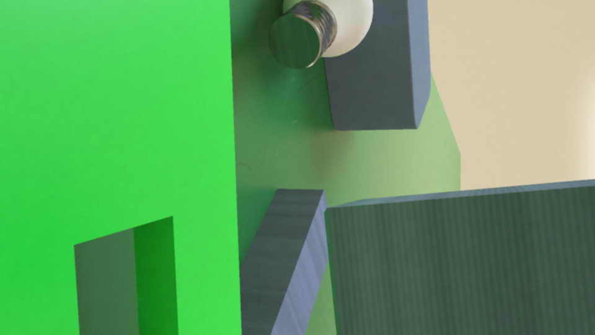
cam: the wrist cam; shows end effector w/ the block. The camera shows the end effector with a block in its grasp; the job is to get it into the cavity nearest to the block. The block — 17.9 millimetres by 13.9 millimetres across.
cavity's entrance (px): (134, 317)
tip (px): (349, 282)
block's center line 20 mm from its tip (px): (543, 276)
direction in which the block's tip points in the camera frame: [-0.93, 0.11, 0.36]
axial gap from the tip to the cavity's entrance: 2.11 cm
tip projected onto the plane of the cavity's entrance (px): (190, 267)

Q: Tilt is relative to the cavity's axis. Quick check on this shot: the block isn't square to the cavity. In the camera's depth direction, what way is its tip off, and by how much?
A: Away from the camera, 2°

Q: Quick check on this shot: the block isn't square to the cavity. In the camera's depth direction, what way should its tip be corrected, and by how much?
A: Toward the camera, 2°

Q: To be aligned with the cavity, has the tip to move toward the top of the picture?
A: no

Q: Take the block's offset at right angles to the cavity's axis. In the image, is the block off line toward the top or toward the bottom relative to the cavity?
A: Toward the top

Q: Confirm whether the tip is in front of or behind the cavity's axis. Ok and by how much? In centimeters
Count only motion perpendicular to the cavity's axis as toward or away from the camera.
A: behind, 0.94 cm

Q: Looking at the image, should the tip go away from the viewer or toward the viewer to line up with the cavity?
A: toward

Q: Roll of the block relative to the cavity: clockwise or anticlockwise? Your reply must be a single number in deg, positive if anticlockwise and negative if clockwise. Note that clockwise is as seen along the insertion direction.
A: -5

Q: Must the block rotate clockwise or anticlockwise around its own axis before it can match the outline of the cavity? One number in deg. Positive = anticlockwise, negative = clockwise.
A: 5

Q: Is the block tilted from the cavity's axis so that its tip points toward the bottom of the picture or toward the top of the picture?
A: down

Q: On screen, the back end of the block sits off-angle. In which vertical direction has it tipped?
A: Up

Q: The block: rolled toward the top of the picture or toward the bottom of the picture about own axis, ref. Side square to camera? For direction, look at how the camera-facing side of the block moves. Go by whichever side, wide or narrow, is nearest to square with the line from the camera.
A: down
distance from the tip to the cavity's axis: 1.13 cm
